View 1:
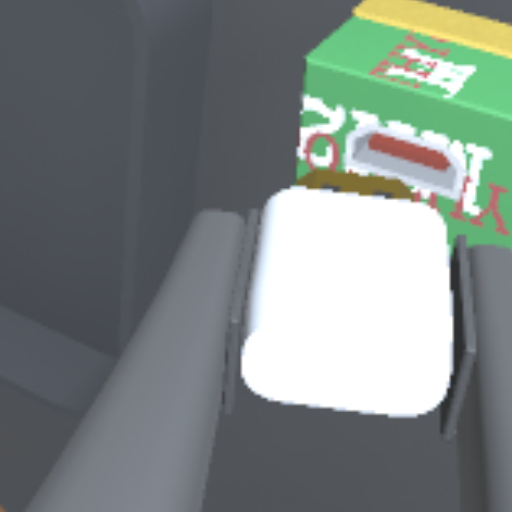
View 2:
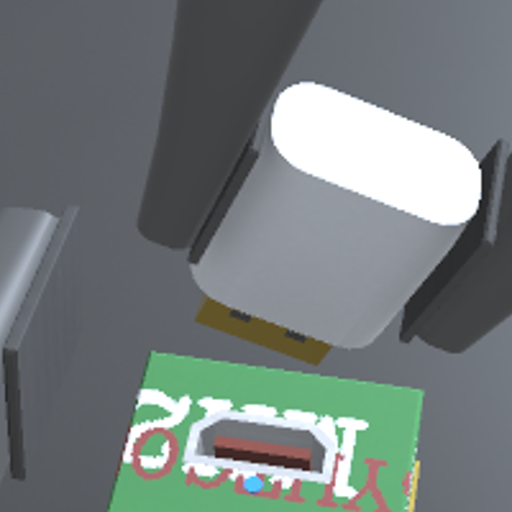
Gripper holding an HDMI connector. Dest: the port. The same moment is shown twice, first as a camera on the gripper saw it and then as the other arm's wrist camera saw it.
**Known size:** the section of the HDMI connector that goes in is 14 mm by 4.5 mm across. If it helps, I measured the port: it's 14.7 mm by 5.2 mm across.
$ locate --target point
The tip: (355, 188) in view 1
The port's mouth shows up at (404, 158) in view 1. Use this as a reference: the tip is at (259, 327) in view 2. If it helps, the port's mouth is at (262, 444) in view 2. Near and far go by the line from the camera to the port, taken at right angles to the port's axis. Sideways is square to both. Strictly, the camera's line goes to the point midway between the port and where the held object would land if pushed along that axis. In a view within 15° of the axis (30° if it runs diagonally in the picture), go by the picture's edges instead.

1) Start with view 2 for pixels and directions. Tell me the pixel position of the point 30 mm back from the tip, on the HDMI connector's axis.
(366, 171)

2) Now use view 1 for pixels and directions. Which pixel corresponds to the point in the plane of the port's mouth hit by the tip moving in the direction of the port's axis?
(405, 128)

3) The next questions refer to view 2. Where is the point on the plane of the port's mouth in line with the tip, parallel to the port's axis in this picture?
(265, 410)

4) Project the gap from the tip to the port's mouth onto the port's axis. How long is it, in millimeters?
17 mm

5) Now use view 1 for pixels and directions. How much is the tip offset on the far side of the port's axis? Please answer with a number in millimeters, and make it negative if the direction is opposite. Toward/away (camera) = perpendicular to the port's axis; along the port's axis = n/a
-4

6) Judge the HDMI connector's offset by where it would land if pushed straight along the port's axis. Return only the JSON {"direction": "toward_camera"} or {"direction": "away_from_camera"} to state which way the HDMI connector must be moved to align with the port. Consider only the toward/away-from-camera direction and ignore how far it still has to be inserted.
{"direction": "away_from_camera"}

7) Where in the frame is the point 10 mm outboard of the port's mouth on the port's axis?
(377, 192)

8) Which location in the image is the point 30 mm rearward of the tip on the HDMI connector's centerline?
(346, 352)

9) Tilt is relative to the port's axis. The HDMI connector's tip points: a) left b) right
a

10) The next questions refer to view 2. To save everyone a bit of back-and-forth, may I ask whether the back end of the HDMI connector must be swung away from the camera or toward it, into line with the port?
Away

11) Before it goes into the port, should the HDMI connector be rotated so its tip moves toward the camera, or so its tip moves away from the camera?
It should be rotated so its tip moves toward the camera.

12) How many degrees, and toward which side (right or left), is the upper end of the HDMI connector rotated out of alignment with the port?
20° to the right
